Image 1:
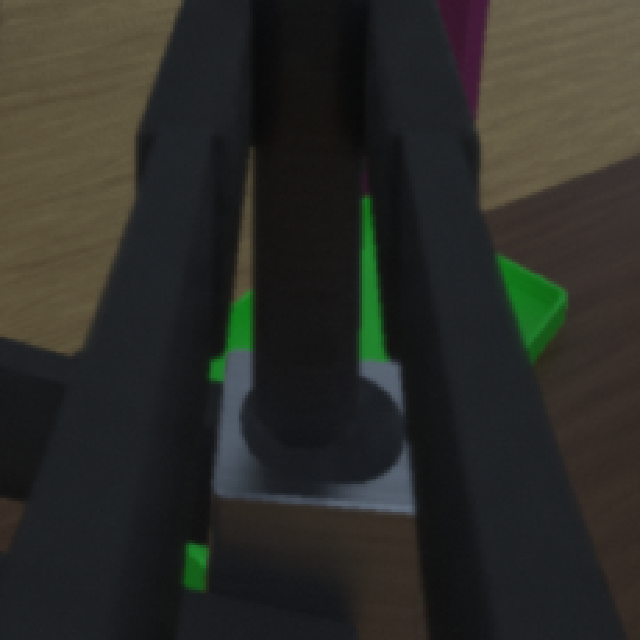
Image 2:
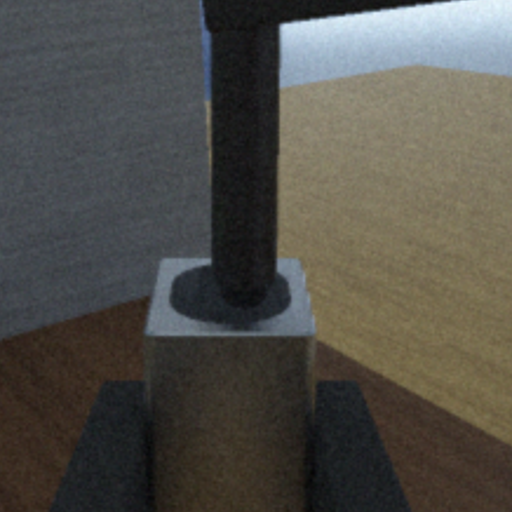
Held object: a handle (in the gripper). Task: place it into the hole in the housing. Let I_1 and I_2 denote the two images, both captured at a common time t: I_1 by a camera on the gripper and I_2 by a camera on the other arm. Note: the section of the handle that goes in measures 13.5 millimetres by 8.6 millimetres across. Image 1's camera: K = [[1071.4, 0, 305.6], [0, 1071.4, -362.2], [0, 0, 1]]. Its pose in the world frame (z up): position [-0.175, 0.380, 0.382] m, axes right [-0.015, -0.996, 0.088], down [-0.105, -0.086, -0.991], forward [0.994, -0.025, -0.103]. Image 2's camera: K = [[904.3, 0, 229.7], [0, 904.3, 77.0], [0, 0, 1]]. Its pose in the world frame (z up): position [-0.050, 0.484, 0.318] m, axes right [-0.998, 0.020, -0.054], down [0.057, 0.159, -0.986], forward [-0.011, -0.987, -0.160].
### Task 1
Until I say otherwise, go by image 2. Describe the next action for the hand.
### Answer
Tilt the handle's tail end 5 degrees farther from the camera, pivoting on its leading end. Then slide it straight in.
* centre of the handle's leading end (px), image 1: (305, 430)
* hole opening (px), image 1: (322, 422)
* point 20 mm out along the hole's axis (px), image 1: (337, 282)
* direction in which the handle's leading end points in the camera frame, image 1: [-0.01, 0.99, 0.16]
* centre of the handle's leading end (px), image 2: (243, 293)
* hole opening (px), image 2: (230, 291)
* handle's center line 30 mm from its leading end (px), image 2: (244, 76)
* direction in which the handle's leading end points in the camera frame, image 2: [0.00, 0.97, 0.24]
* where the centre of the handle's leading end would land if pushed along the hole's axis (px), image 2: (243, 297)
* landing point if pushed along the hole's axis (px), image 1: (305, 433)
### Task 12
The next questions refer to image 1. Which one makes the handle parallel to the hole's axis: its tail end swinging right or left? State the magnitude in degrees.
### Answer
right, 5 degrees
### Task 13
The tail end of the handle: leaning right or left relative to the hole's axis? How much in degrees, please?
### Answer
left, 5 degrees
